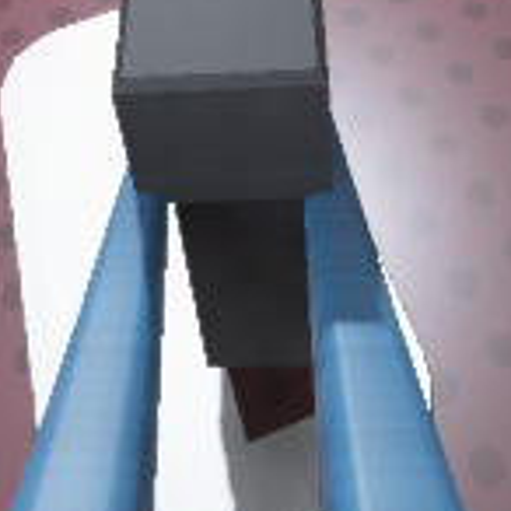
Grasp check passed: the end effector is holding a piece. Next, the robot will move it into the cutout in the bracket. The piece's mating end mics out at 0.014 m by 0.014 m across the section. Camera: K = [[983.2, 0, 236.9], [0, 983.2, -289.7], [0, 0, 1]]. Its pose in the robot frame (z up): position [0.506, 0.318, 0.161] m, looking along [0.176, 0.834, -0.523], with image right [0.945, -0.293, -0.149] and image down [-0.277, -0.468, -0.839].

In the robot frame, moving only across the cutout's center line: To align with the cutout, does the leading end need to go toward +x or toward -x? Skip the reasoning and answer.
+x

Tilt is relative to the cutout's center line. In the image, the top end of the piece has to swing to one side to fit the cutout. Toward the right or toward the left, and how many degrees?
Toward the left, 4°

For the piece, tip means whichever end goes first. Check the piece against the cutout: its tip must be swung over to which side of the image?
Right

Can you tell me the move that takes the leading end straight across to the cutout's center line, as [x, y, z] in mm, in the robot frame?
[1.1, -4.6, 0.0]

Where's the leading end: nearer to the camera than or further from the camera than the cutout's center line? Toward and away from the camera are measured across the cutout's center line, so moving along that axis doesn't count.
Further

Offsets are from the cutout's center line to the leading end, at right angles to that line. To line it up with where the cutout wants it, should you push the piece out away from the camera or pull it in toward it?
Pull in

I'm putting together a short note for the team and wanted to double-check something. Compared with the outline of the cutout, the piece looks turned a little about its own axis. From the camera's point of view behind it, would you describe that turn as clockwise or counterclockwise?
Clockwise

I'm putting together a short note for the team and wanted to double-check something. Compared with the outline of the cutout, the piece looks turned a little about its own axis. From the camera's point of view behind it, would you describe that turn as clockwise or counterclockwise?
Clockwise

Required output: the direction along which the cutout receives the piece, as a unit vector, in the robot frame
[0.00, 0.00, -1.00]

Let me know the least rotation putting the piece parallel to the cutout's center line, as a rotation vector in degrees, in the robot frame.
[-5, -3, 0]

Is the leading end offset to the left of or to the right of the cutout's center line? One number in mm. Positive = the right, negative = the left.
-1.4

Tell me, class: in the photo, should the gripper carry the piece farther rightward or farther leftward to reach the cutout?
It should carry it farther rightward.

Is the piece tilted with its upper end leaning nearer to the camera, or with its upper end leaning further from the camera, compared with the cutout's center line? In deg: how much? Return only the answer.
Nearer, 5°

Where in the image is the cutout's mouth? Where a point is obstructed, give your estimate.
[283, 361]

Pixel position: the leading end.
[259, 310]

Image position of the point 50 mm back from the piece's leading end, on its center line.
[233, 101]

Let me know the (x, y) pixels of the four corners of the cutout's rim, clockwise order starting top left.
[215, 327], [314, 287], [355, 397], [247, 444]

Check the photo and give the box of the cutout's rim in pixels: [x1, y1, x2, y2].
[215, 287, 355, 444]

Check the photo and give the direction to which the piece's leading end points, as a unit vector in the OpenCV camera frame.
[0.07, 0.81, 0.59]

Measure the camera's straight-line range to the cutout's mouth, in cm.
16.1 cm

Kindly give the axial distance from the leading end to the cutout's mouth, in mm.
5.6 mm

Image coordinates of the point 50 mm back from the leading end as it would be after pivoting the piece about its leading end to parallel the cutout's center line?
[197, 75]

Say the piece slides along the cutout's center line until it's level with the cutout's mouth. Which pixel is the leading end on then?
[264, 331]
